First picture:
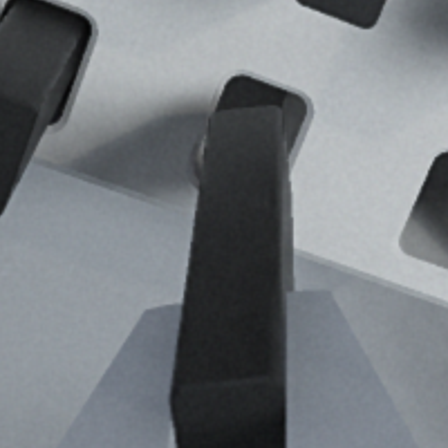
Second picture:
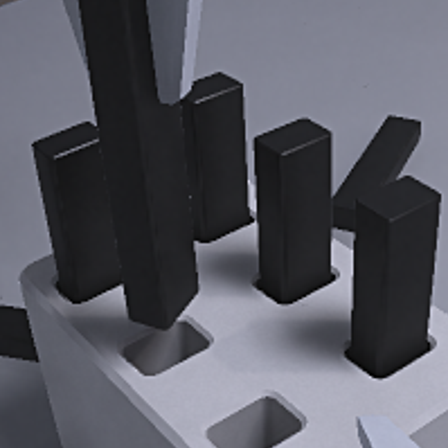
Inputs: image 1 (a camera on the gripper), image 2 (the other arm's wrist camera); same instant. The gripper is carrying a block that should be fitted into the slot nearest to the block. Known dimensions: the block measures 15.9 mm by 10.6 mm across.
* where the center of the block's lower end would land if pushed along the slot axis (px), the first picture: (253, 135)
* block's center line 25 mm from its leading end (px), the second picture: (152, 213)
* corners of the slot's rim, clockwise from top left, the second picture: (117, 346), (182, 314), (213, 341), (147, 376)
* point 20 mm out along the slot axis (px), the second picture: (156, 275)
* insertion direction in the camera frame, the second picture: [0.04, 0.75, 0.66]
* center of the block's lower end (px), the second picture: (164, 304)
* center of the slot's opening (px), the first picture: (249, 141)
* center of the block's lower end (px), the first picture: (250, 159)
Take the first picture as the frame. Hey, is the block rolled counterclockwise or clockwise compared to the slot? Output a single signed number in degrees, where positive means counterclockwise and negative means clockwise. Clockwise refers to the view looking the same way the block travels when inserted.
26.9
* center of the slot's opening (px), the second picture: (165, 344)
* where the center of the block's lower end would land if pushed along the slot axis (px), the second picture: (169, 342)
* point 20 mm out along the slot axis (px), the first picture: (245, 186)
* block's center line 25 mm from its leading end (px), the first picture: (247, 227)
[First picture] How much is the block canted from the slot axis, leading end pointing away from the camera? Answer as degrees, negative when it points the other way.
-1.2
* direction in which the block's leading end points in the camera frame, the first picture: [-0.09, -0.33, 0.94]
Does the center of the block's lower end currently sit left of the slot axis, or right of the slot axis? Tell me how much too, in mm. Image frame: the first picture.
0.4 mm right
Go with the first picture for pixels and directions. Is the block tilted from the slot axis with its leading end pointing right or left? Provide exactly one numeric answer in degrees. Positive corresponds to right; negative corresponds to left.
-0.6
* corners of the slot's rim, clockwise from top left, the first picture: (230, 71), (312, 101), (268, 208), (187, 180)
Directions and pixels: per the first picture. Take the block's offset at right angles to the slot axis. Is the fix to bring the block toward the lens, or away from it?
Away from the lens, 1.0 mm.
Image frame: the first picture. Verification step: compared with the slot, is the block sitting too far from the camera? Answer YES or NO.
NO
